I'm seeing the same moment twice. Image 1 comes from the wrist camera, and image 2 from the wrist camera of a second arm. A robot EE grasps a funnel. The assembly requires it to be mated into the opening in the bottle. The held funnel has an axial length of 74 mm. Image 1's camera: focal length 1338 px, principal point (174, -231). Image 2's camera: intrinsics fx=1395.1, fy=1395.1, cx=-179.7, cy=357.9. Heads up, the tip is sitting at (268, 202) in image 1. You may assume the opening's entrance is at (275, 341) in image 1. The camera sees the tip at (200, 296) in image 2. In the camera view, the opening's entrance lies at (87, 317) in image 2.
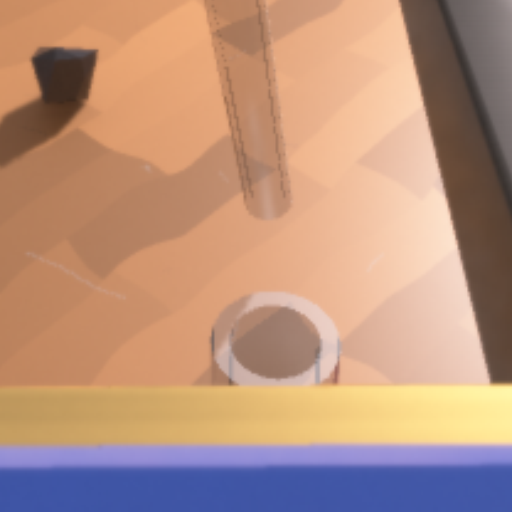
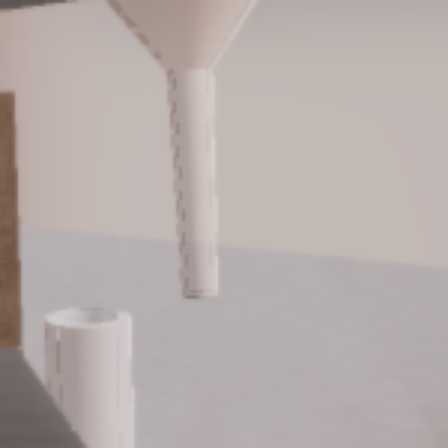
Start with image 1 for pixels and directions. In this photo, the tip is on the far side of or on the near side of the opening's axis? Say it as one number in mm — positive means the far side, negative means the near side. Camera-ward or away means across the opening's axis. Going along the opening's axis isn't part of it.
16.9

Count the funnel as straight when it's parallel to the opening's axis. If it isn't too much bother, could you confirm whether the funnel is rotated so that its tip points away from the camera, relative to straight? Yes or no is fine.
Yes

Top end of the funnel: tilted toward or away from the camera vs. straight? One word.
toward

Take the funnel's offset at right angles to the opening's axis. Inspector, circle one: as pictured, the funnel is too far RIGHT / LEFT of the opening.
Left

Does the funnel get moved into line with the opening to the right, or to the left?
right
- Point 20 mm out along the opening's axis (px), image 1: (279, 185)
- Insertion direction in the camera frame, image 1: [0.01, 0.91, 0.41]
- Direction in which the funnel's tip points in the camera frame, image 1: [0.16, 0.89, 0.43]
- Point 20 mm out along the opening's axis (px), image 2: (85, 187)
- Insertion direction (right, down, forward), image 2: [0.07, 0.97, 0.25]
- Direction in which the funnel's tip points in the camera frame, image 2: [0.07, 0.99, 0.10]
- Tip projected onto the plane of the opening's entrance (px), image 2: (200, 312)
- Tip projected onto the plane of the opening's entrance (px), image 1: (268, 219)

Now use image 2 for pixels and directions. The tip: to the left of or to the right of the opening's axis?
Right

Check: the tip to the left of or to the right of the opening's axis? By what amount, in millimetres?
16.8 mm right
